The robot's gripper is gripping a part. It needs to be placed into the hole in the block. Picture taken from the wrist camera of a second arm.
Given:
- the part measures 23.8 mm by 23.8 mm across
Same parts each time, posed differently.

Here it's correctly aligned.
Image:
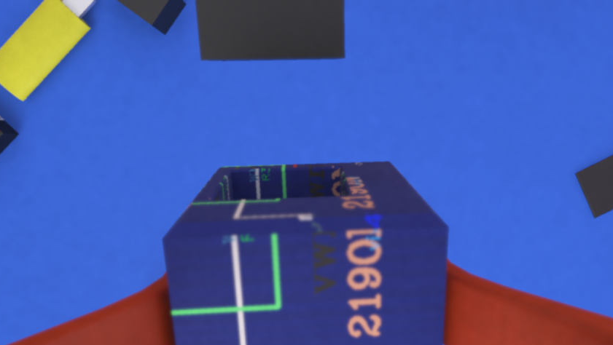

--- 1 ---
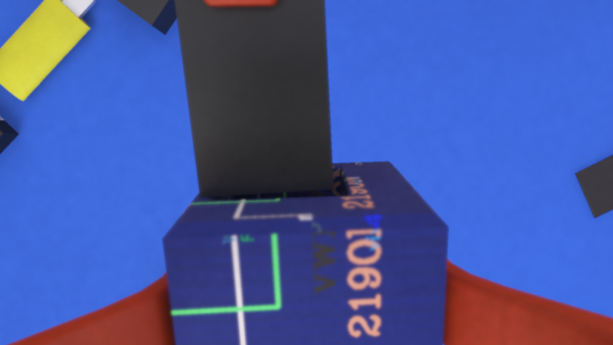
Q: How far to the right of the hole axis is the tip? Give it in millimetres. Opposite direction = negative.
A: -2.6
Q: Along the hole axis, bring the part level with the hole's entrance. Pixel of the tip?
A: [270, 181]

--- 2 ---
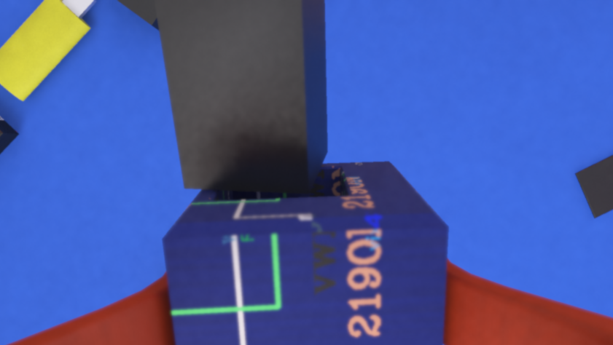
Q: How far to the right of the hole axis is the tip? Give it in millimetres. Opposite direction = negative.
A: -4.1
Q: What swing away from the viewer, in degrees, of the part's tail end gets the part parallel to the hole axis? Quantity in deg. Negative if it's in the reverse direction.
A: 9
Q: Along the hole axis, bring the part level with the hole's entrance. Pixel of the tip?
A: [263, 178]

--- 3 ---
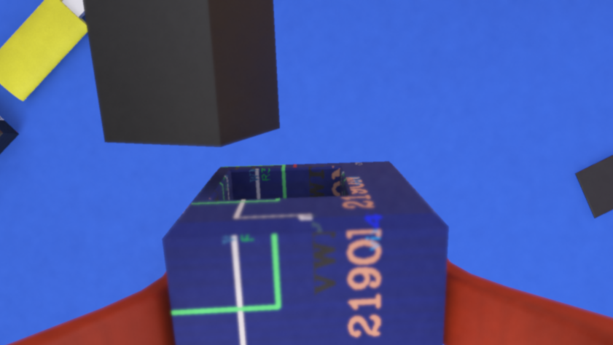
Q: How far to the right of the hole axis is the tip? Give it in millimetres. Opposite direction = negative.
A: -15.8
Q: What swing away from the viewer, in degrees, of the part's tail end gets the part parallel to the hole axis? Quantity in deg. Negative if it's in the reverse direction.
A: 0
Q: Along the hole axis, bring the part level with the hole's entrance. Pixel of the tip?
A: [204, 183]

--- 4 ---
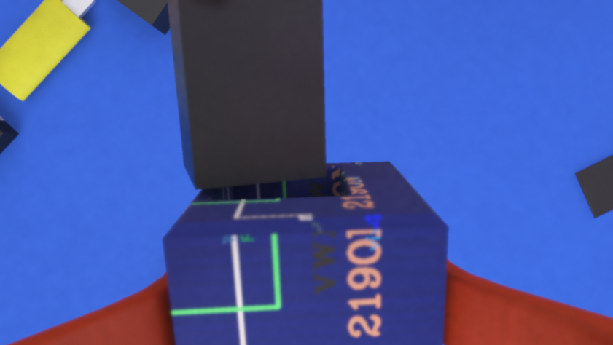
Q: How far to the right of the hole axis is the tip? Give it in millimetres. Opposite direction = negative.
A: -6.5
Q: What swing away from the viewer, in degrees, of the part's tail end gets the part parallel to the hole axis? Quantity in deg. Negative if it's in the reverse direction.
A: -1
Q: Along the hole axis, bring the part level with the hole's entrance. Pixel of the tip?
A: [251, 182]

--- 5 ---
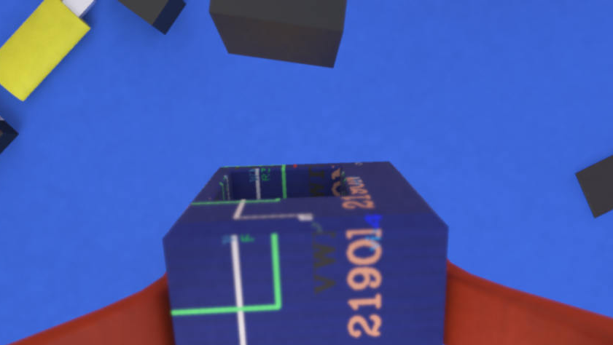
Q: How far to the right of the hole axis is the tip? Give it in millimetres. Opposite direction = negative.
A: 0.6
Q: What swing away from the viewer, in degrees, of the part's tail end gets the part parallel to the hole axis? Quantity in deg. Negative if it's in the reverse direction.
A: -16
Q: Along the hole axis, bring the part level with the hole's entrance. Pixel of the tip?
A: [285, 173]

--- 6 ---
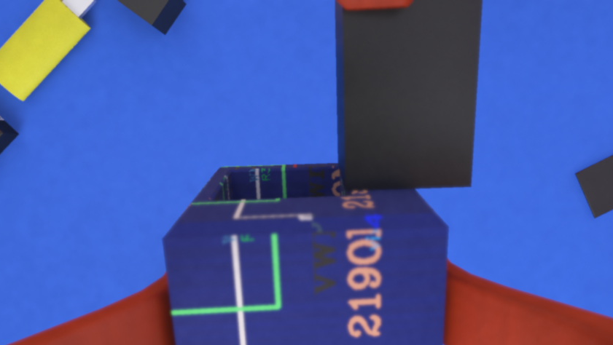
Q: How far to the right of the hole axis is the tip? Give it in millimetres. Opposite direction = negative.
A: 23.6
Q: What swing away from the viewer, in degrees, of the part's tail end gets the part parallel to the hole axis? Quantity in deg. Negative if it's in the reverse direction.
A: 0
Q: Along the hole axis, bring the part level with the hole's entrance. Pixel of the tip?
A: [397, 175]

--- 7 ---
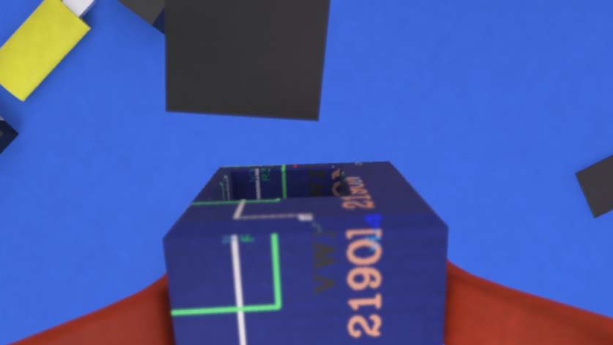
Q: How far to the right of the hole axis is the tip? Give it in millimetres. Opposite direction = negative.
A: -7.5
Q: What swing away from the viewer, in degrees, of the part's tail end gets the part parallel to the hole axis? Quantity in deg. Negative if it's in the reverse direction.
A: 4
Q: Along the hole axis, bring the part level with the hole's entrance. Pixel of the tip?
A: [245, 190]
